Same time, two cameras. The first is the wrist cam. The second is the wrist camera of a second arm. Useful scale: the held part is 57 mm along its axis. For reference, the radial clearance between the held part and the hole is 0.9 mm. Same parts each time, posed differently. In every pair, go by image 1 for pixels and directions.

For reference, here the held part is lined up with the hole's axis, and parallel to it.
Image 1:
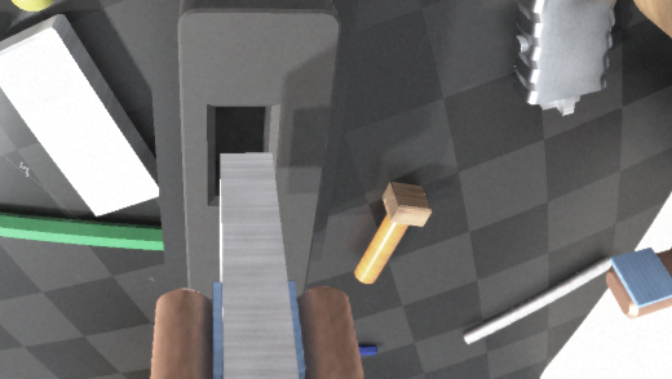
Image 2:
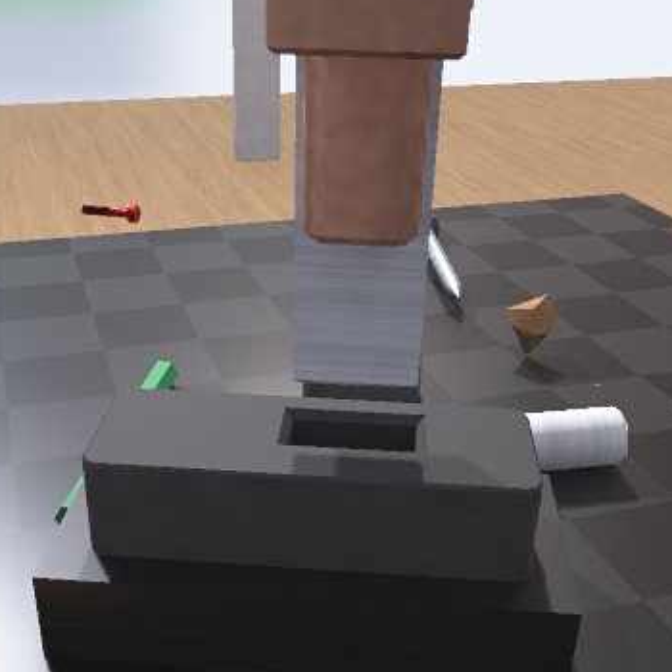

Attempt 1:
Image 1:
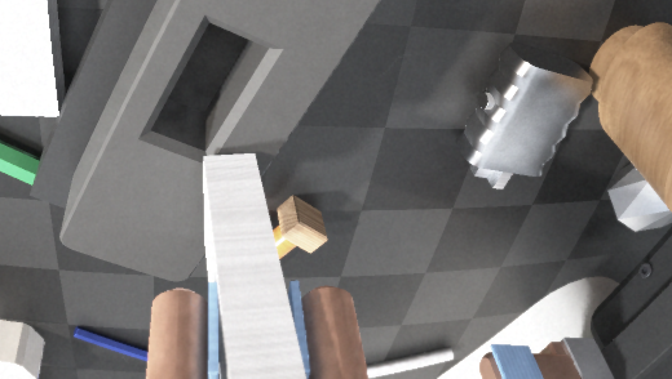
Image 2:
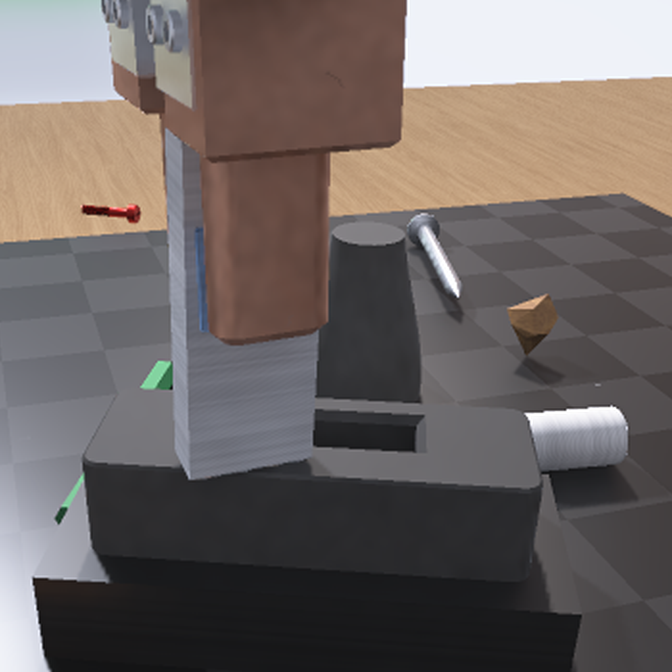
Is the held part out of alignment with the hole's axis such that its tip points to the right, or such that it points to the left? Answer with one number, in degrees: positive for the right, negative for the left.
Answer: -3

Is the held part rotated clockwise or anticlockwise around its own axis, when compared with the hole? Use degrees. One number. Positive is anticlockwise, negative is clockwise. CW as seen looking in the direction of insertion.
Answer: 27

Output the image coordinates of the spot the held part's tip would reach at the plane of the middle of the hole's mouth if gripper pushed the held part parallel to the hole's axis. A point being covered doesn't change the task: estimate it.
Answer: (227, 195)

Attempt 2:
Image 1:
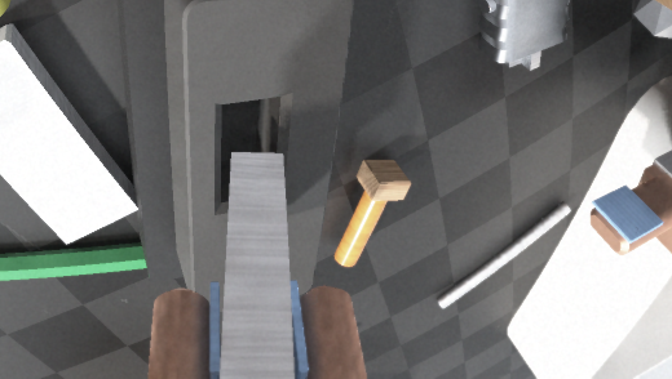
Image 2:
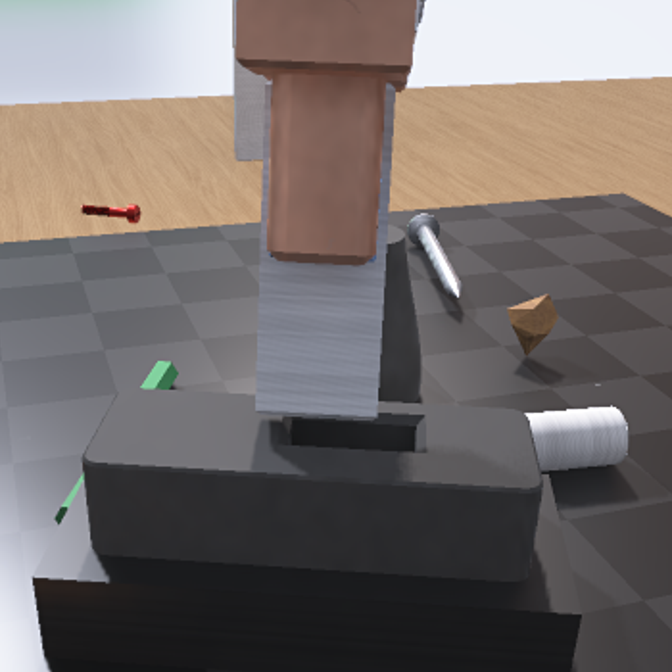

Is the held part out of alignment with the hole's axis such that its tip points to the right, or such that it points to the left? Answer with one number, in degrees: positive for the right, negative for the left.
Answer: 16

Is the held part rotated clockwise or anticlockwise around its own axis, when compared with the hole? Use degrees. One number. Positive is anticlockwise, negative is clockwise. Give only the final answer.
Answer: 0

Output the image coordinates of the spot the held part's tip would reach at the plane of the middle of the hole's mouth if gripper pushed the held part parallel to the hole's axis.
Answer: (250, 184)

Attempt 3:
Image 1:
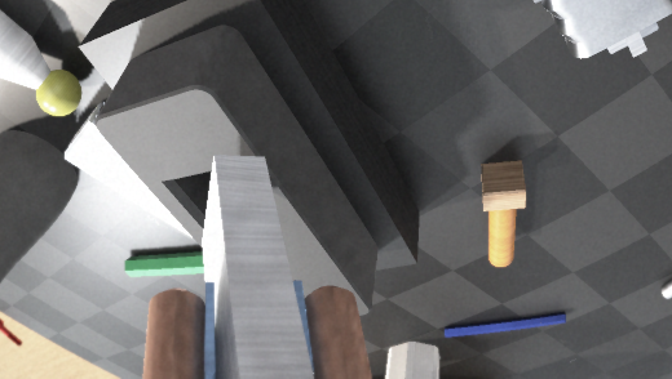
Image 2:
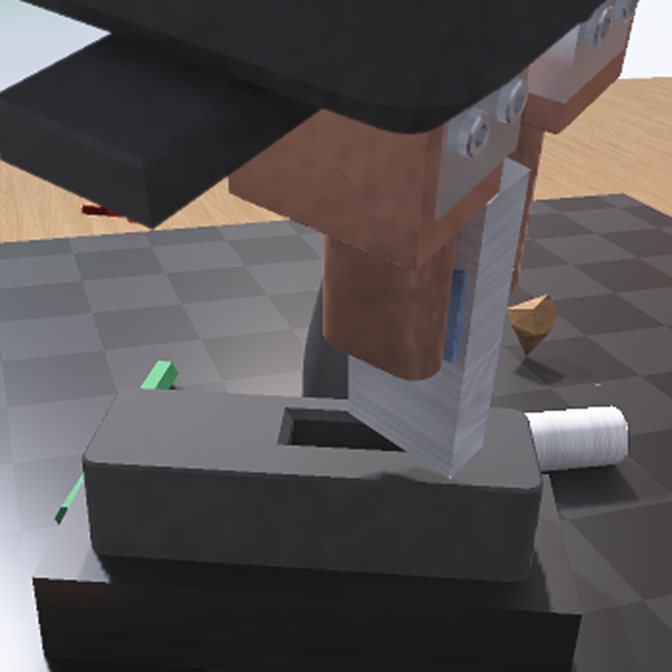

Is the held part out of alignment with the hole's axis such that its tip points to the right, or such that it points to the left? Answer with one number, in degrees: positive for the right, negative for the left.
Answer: -16

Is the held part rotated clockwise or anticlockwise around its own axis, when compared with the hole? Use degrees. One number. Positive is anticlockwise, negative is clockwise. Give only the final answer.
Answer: -38

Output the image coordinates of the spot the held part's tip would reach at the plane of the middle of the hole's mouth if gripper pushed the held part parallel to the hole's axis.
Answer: (238, 174)

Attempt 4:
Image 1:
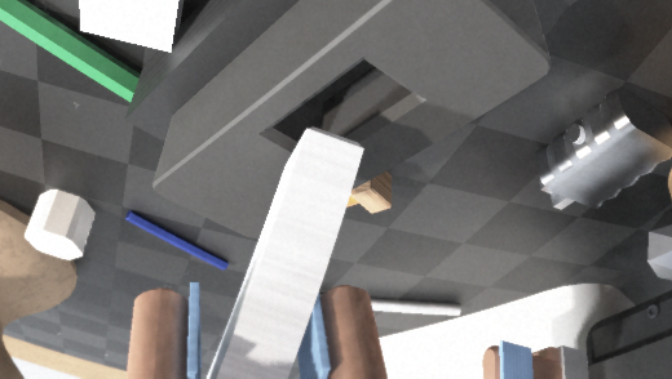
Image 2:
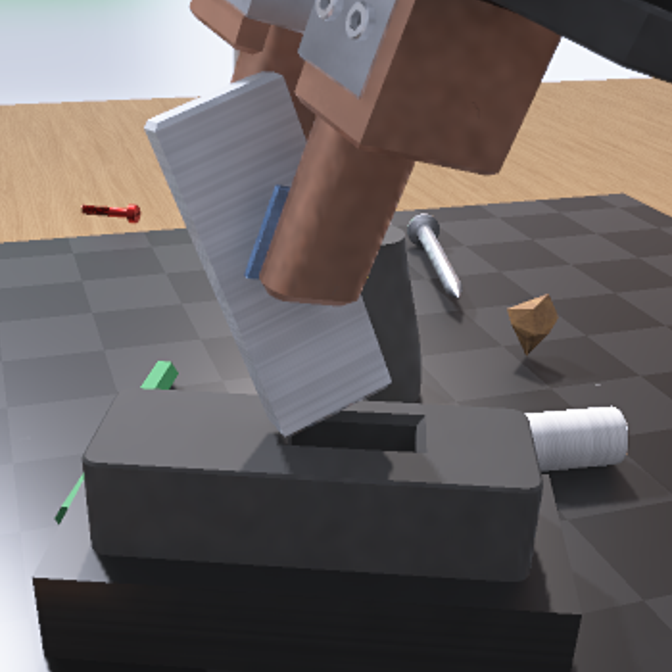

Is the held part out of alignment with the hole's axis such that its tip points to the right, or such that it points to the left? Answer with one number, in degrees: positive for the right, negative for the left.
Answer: 13

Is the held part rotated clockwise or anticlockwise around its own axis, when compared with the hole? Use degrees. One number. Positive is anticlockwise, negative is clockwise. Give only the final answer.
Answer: 26

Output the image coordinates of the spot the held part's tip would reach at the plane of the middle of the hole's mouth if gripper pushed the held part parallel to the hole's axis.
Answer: (324, 130)
